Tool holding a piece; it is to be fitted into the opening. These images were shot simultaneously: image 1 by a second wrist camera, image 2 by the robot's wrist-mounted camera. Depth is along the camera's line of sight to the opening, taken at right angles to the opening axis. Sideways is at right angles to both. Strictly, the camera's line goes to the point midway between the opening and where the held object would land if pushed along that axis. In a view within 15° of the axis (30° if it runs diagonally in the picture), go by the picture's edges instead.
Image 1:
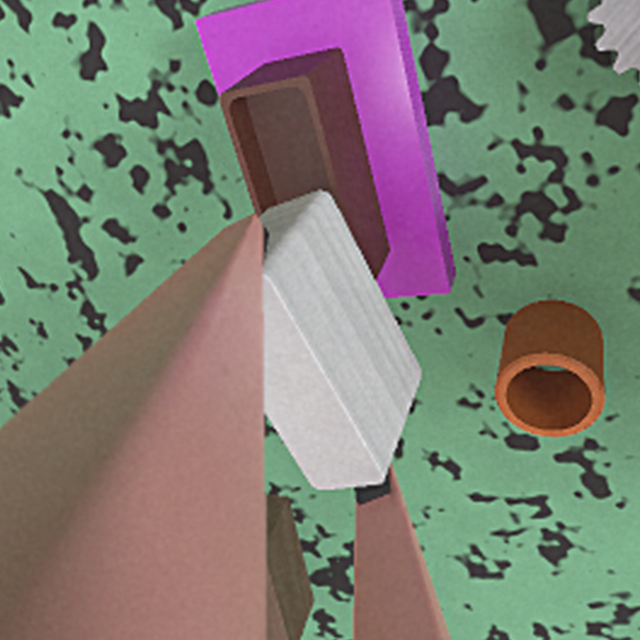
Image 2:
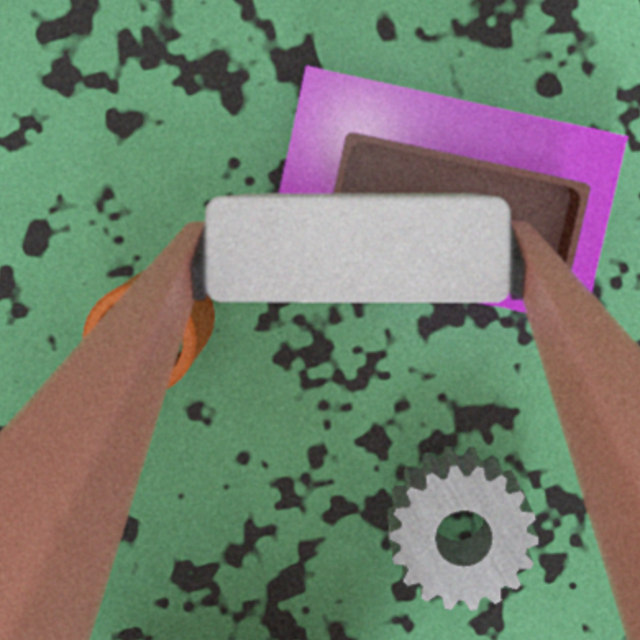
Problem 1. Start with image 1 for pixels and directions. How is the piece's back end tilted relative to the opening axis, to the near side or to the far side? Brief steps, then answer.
Leading end at (345, 296)
20 mm back along its center line: (308, 361)
If it were straight, that would be at (313, 358)
The difference has a component of 5.5 px to the far side
At about 4.65 px/mm, that's 5.5 / 4.65 = 1.2 mm
Its back end leans asin(1.2 / 20) = 3° that way, so its leading end points to the near side
Final answer: Far side

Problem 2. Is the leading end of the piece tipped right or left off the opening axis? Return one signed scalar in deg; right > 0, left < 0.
1

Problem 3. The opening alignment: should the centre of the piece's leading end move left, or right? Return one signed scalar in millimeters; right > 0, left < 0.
-17.3

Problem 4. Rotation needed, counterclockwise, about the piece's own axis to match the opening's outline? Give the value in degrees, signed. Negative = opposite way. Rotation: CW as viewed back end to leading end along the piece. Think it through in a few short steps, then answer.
Across its leading end, its midline runs from (292, 199) to (392, 384)
Matched to the opening, that would run from (315, 193) to (371, 386)
So it's rolled about 12° counterclockwise
Final answer: -12

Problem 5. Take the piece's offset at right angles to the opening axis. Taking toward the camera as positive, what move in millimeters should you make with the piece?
6.2 mm

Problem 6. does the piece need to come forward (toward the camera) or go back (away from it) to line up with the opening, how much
forward, 6.2 mm
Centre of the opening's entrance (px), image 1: (296, 203)
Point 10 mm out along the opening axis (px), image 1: (278, 226)
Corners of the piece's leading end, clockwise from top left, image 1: (260, 211), (327, 186), (426, 377), (360, 390)
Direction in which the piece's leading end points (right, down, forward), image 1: [0.34, -0.54, 0.77]
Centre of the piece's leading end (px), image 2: (360, 235)
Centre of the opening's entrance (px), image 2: (458, 205)
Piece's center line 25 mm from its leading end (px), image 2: (357, 247)
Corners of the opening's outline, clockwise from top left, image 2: (352, 139), (583, 189), (564, 271), (334, 221)
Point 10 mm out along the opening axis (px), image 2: (465, 210)
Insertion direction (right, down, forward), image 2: [0.00, -0.05, 1.00]
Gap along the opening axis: 8.2 mm
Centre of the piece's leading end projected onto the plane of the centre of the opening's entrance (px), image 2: (360, 230)
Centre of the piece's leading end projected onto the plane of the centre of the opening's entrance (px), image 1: (356, 275)
